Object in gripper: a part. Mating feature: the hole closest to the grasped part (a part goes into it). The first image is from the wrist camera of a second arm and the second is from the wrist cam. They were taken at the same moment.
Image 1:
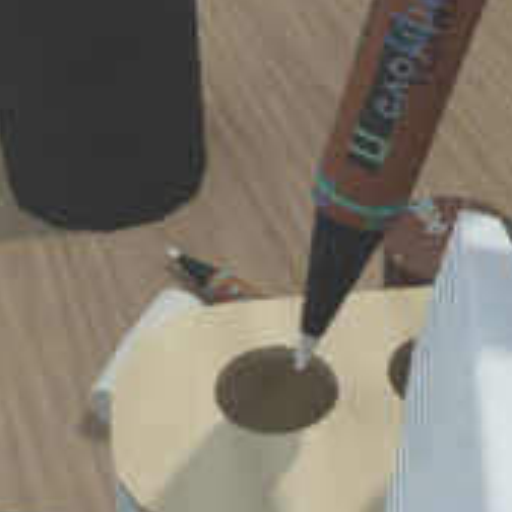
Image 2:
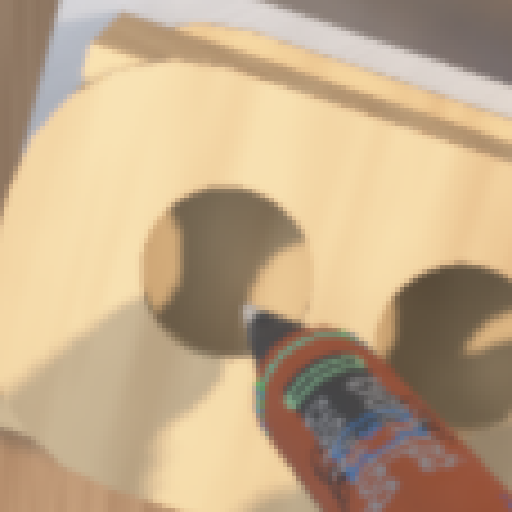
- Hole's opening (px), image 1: (276, 388)
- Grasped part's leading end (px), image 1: (298, 367)
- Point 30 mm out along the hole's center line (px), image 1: (271, 200)
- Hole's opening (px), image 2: (227, 274)
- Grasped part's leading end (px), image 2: (248, 310)
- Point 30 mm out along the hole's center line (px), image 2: (202, 357)
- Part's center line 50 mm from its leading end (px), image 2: (407, 498)
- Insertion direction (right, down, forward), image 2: [0.01, -0.43, 0.91]
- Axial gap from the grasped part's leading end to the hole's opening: 4.9 mm
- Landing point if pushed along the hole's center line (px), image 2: (251, 297)
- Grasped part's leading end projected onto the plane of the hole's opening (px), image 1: (299, 394)

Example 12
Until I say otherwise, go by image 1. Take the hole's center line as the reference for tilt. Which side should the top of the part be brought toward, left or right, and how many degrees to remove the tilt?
Left, 15.7°

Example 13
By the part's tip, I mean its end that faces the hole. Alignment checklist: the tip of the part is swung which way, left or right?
left

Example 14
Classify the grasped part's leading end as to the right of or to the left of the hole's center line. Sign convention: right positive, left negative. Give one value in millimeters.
+2.8

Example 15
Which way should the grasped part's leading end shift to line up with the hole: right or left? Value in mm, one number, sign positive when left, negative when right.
+2.8

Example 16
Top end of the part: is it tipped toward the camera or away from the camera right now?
away

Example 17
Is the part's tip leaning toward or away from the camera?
It's leaning toward the camera.

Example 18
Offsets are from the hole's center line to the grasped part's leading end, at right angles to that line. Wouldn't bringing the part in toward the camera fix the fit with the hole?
No
